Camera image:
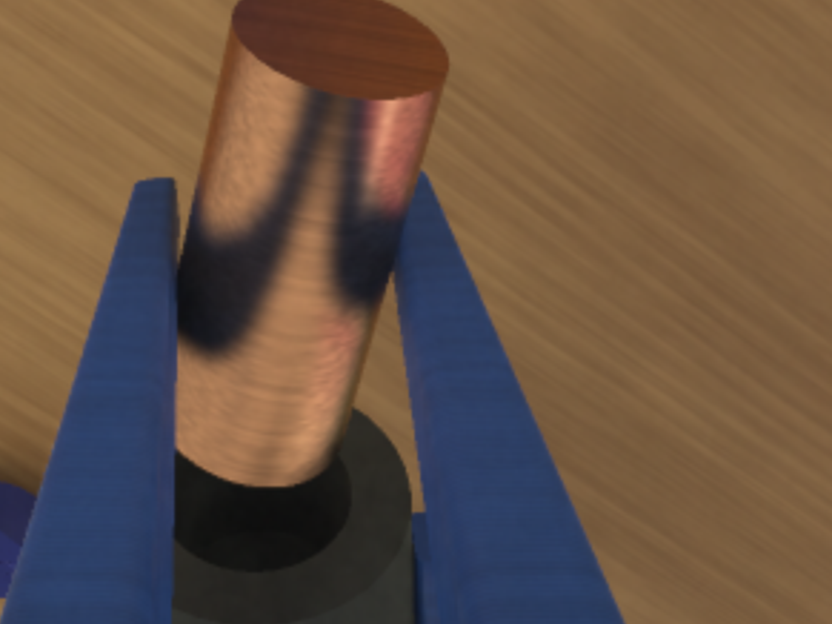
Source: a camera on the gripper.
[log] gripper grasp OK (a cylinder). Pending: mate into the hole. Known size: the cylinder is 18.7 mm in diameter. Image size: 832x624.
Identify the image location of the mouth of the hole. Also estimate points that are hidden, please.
[254, 490]
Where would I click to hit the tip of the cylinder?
[248, 407]
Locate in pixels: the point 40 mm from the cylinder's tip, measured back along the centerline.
[337, 48]
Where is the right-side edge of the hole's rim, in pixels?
[351, 485]
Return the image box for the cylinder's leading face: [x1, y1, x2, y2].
[152, 338, 344, 486]
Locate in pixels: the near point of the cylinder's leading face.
[253, 485]
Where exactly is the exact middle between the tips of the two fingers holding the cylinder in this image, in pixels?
[280, 196]
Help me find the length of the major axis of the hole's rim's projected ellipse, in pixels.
194 px
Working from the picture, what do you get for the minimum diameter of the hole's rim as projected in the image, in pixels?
152 px
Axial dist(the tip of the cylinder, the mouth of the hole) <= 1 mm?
no
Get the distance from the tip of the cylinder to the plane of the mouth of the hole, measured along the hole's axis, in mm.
10.2 mm
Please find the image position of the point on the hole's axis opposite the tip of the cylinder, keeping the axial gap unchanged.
[248, 408]
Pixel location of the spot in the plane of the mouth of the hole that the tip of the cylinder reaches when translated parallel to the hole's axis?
[254, 490]
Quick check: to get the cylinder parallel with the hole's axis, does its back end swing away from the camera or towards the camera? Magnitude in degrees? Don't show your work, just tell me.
away, 1°
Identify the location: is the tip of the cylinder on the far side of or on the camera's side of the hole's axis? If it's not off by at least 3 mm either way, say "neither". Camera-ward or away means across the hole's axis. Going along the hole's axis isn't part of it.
neither
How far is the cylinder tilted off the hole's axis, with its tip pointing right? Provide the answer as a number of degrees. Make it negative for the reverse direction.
-14
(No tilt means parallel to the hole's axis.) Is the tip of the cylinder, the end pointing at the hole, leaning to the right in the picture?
No
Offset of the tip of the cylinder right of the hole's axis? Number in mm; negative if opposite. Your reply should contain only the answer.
0.0
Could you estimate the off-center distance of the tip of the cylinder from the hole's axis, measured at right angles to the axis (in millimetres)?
0.0 mm
